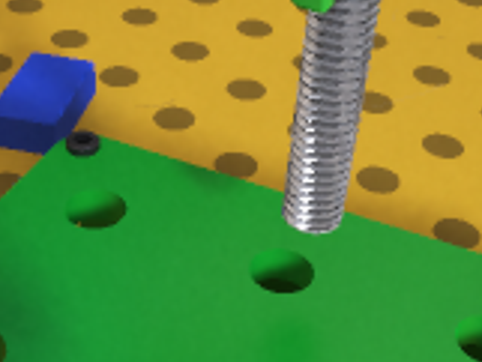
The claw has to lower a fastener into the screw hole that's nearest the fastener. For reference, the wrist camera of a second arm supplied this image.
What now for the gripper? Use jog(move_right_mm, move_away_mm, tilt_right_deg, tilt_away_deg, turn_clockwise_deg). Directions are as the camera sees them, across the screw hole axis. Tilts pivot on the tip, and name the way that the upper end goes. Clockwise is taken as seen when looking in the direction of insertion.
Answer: jog(-3.7, 1.5, 0, 0, 0)

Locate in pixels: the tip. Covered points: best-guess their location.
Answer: (311, 216)

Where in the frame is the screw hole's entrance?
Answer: (281, 270)

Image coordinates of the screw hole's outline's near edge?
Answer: (278, 293)

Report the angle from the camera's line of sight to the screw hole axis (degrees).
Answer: 47°

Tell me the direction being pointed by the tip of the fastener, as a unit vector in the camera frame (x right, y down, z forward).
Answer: [-0.08, 0.78, 0.62]

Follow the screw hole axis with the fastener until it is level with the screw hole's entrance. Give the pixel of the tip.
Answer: (302, 279)

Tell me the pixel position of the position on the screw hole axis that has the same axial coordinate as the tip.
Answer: (290, 207)
